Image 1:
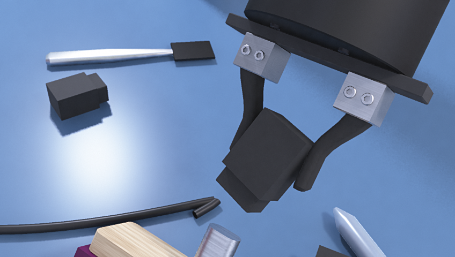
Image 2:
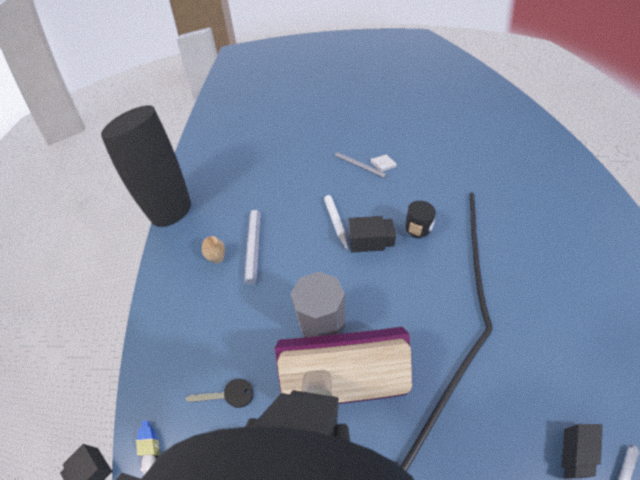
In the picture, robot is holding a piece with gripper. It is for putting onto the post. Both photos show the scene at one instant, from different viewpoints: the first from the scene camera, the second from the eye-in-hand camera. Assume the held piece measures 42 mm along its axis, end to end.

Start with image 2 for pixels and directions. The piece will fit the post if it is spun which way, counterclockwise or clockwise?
counterclockwise
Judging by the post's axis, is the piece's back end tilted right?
no
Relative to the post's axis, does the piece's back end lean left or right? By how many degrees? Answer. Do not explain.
15 deg left
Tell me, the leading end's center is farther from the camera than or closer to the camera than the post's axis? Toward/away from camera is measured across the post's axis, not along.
closer
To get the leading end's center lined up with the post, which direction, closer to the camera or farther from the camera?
farther
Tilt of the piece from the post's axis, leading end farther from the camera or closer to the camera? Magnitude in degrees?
2 deg closer
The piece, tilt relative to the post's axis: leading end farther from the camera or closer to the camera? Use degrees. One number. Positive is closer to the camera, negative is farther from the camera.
2
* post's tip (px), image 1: (225, 231)
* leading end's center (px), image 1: (238, 196)
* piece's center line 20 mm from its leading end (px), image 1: (263, 164)
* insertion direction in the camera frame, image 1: [-0.41, 0.91, 0.10]
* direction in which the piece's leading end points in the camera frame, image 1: [-0.60, 0.77, 0.20]
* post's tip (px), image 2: (316, 398)
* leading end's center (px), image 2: (314, 407)
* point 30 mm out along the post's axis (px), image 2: (315, 426)
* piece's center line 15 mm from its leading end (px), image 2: (305, 422)
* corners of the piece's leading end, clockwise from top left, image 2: (291, 389), (339, 396), (337, 424), (291, 416)
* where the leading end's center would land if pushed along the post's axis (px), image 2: (315, 390)
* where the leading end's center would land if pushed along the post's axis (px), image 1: (221, 233)
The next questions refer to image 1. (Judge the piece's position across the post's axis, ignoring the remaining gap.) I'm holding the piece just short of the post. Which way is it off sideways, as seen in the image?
Left.
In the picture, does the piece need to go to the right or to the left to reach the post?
It needs to go to the right.
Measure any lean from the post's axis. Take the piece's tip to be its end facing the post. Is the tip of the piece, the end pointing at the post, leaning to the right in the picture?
No
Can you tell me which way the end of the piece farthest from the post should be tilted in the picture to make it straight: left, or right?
Left
